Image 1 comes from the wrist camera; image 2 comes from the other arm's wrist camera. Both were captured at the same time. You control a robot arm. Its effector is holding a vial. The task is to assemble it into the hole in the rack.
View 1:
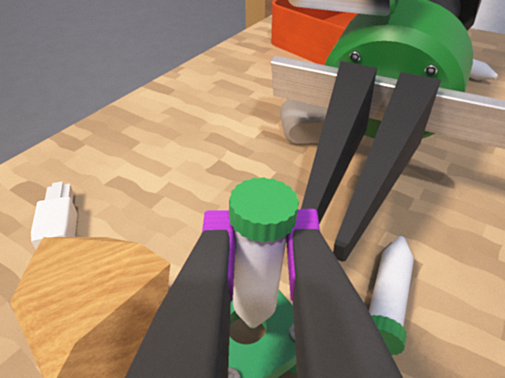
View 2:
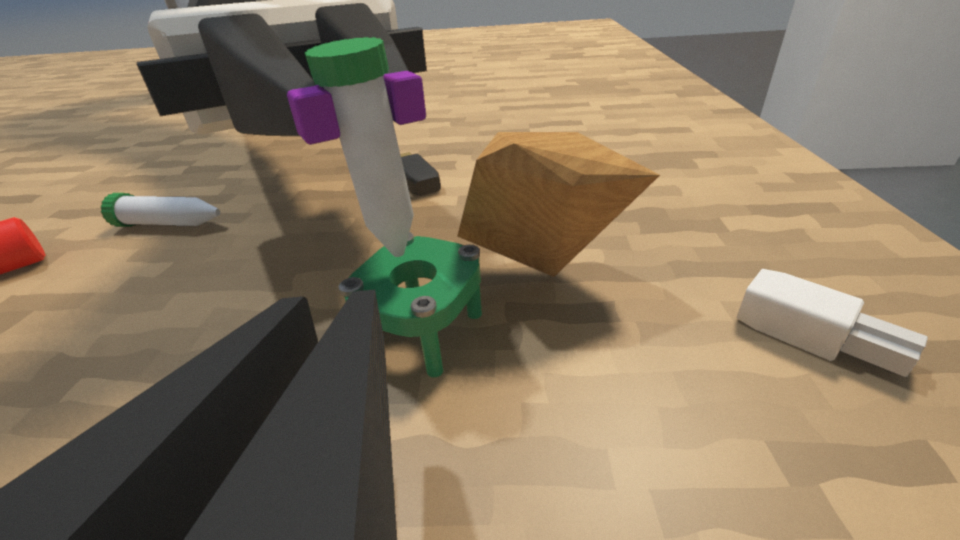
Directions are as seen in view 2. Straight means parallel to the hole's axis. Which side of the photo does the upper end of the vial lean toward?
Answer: The left.
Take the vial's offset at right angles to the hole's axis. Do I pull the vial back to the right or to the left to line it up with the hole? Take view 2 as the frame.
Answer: right
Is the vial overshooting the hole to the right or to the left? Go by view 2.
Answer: left
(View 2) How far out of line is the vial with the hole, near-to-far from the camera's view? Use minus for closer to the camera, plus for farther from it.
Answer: +2.2 mm
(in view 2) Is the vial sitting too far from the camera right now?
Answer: Yes
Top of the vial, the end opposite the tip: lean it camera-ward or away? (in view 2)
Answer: Away
